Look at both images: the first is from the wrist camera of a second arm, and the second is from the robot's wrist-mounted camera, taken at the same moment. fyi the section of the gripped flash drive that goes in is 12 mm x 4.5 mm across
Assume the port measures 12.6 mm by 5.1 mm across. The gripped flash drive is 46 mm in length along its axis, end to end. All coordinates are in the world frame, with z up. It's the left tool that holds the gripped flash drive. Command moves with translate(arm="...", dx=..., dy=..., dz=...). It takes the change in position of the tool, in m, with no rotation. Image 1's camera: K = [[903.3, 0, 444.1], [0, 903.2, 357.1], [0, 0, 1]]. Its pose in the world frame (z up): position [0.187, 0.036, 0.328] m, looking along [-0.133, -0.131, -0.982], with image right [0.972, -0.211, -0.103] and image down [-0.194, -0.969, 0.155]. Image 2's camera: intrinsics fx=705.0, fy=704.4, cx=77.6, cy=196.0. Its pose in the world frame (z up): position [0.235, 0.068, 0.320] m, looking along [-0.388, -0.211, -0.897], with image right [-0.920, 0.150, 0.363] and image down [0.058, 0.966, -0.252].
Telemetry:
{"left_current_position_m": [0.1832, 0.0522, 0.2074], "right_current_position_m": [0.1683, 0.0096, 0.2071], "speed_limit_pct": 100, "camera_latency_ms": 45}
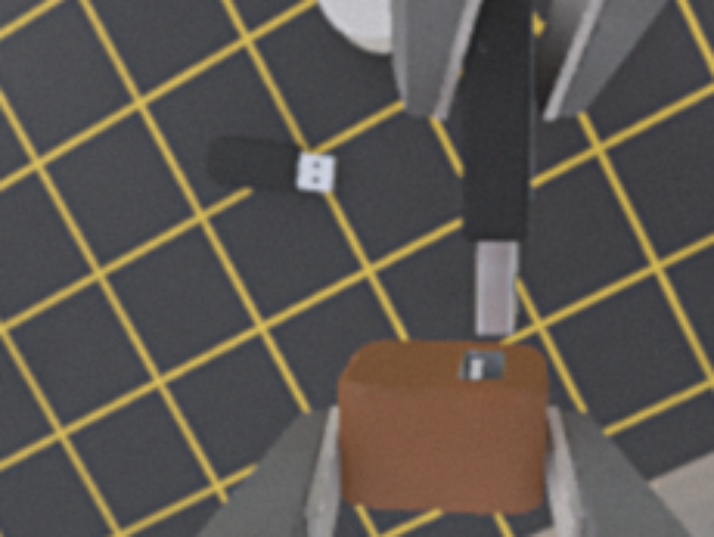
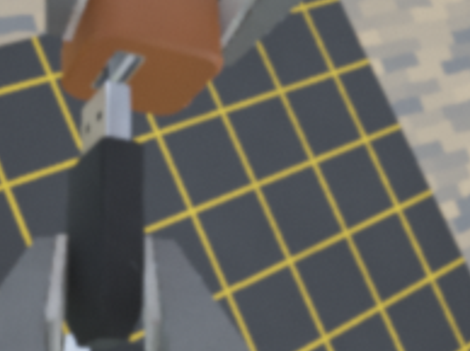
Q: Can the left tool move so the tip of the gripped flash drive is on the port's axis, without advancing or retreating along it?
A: translate(arm="left", dx=-0.0017, dy=0.0002, dz=0.0016)

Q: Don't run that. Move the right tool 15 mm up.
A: translate(arm="right", dx=0.0000, dy=0.0000, dz=0.0150)
